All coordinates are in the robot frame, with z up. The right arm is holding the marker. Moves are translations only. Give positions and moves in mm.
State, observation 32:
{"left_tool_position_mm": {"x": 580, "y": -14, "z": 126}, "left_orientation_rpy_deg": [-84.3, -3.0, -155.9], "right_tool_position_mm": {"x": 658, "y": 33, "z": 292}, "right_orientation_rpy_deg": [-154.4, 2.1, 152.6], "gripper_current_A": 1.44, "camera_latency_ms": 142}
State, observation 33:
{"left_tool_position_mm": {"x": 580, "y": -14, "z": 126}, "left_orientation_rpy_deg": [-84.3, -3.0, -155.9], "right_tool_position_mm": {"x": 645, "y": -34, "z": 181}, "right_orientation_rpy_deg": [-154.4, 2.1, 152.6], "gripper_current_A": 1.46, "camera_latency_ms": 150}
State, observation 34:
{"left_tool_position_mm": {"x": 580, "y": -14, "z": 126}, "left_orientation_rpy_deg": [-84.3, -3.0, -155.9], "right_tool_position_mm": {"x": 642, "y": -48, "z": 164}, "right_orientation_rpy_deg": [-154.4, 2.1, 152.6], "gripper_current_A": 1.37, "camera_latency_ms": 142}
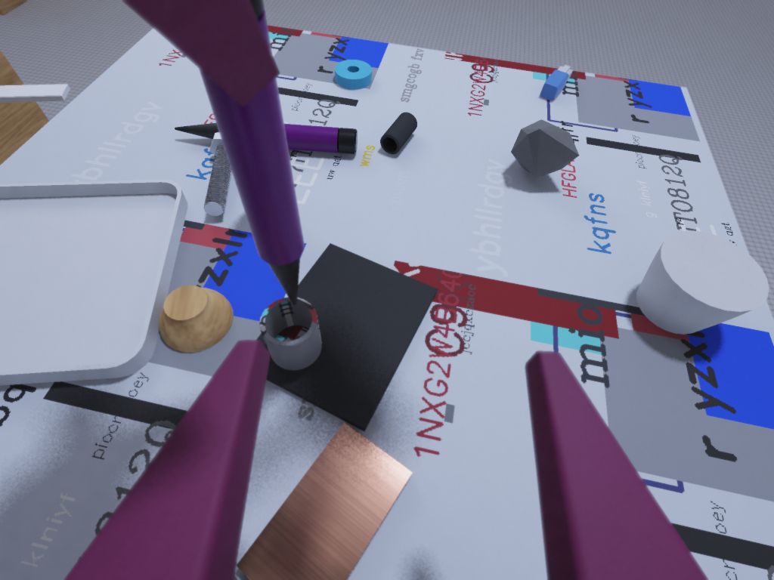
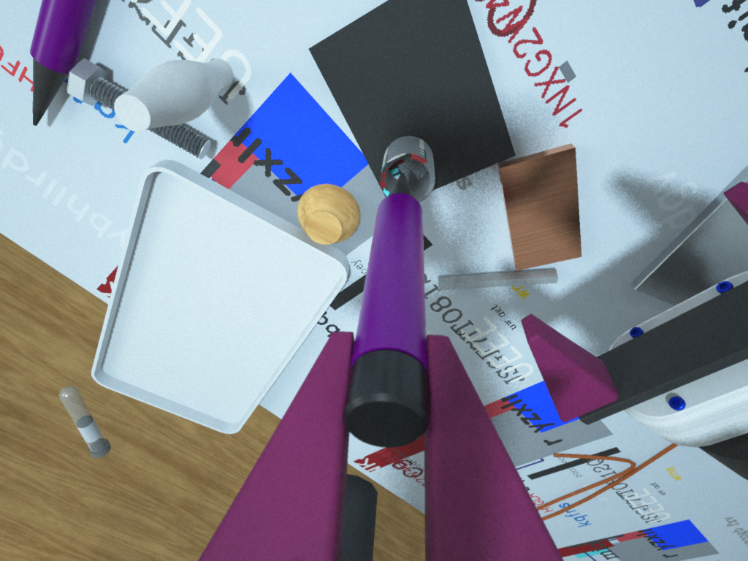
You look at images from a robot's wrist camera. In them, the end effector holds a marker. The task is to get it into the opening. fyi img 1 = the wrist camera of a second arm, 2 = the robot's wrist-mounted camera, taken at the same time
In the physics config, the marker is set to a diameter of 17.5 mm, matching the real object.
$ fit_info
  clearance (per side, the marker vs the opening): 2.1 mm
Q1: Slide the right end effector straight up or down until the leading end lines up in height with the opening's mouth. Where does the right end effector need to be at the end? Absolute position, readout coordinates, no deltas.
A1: {"x": 642, "y": -48, "z": 157}

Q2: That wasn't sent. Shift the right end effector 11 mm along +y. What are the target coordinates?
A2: {"x": 642, "y": -37, "z": 164}

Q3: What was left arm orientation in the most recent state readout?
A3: [-84.3, -3.0, -155.9]
